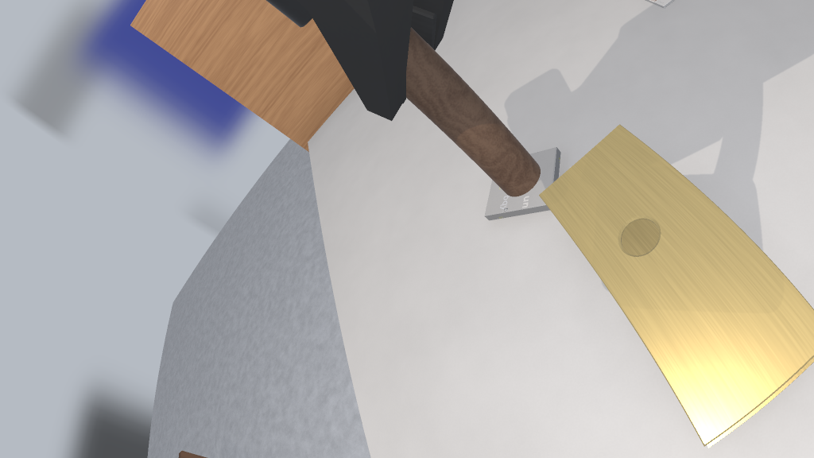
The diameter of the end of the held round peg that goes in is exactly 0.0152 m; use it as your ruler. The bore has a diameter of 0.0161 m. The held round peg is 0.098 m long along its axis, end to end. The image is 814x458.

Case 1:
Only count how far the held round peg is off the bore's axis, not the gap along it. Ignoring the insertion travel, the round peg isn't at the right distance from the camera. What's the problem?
It's too far from the camera.
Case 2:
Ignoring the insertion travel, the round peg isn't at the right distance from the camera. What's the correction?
Bring it closer to the camera.
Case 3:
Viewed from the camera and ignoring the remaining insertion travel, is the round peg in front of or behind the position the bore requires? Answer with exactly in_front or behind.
behind
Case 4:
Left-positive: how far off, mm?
22.8 mm
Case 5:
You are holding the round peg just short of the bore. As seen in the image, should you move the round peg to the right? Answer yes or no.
Yes
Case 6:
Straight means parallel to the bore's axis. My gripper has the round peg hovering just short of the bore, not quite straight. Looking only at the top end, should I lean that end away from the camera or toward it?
Toward the camera.
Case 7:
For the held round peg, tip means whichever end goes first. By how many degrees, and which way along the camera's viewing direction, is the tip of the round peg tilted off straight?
2° toward the camera
